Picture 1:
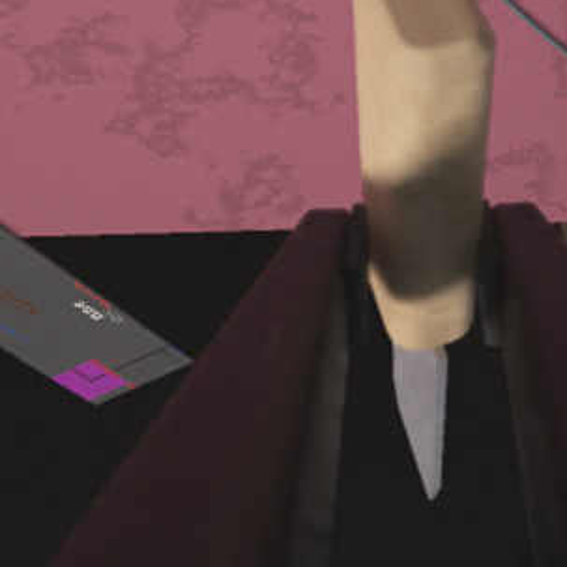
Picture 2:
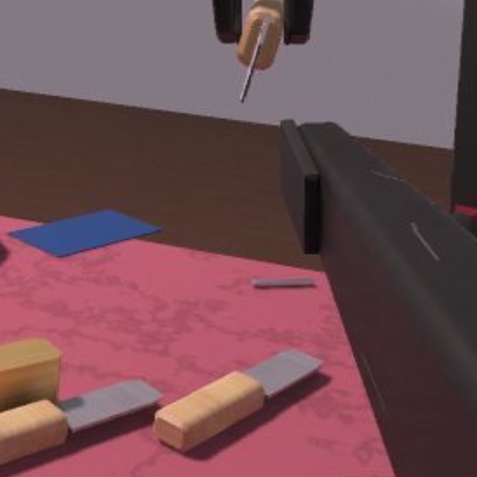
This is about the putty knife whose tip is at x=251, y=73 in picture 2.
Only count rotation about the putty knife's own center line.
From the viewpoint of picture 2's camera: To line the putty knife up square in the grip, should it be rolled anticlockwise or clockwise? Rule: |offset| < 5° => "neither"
Anticlockwise
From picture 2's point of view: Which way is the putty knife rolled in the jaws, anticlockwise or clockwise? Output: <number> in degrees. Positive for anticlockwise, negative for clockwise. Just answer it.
-18
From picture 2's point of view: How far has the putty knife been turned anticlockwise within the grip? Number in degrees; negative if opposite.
-18
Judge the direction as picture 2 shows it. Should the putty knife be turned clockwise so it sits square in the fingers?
No
